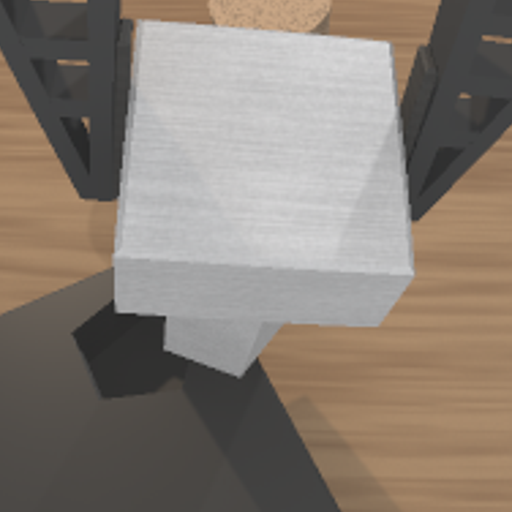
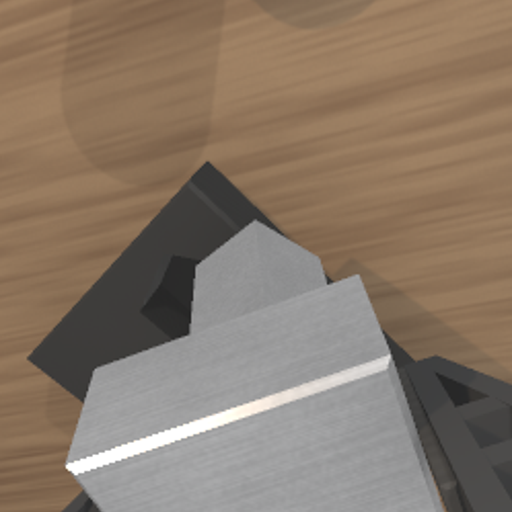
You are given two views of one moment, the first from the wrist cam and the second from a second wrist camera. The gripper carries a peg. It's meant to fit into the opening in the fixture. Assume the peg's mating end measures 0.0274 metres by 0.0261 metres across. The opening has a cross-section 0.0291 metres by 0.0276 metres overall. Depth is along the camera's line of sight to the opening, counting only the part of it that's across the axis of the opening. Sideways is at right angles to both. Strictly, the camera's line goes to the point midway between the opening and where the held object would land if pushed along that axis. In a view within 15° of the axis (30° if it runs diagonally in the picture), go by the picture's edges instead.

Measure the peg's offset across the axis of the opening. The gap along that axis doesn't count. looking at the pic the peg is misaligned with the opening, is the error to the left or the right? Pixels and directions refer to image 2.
to the right

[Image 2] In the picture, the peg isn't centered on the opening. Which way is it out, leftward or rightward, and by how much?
Rightward, 10.0 mm

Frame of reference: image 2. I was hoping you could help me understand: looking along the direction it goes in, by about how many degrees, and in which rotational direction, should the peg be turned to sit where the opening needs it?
26.0° counterclockwise

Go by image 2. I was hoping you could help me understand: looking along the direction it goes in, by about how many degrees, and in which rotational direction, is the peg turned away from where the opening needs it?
26.0° clockwise

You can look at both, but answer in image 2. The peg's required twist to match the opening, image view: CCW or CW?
CCW

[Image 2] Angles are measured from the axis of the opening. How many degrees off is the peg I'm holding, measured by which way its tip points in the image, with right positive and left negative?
-12.5°

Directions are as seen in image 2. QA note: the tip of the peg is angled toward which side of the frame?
Left

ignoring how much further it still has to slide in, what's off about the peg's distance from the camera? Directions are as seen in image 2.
it's too close

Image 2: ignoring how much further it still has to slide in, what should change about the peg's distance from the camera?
make it farther
